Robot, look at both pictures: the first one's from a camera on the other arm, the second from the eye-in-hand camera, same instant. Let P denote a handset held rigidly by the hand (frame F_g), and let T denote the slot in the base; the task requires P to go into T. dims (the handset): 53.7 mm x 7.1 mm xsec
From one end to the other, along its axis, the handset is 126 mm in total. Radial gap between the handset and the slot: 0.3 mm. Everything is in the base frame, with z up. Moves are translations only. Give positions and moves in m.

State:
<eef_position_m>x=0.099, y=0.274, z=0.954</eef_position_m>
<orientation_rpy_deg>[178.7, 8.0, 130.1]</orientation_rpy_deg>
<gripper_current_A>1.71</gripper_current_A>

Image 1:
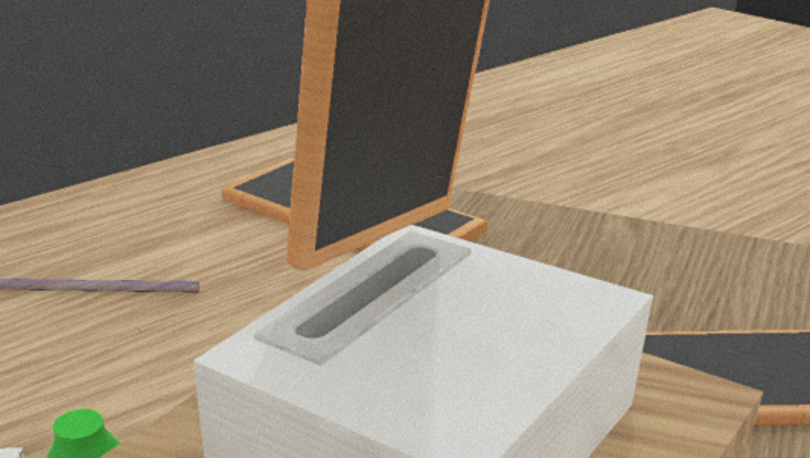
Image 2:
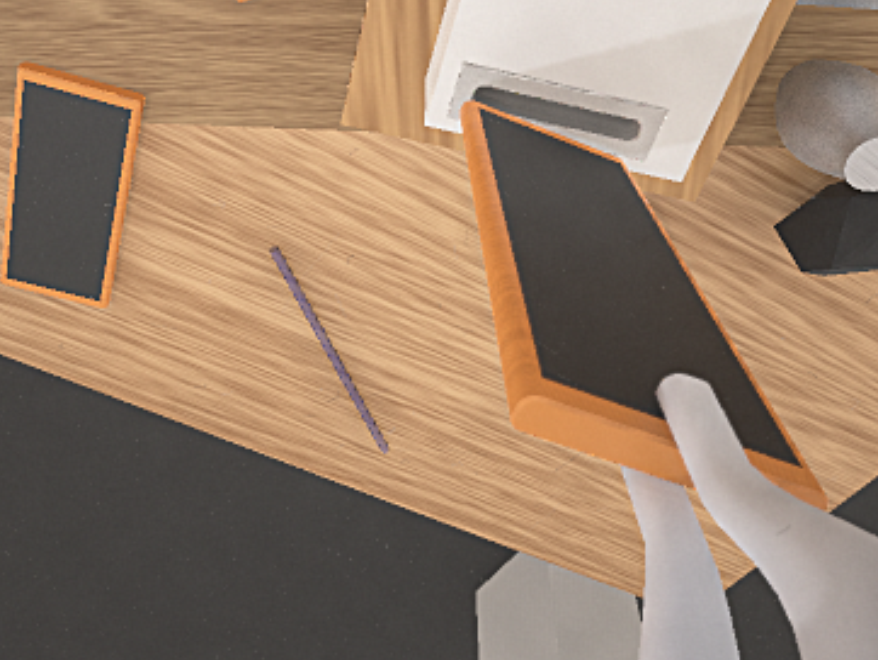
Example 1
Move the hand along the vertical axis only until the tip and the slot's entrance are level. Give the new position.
x=0.099, y=0.274, z=0.942
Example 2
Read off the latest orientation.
[178.7, 8.0, 130.1]
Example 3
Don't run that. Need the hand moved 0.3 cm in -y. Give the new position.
x=0.099, y=0.271, z=0.954
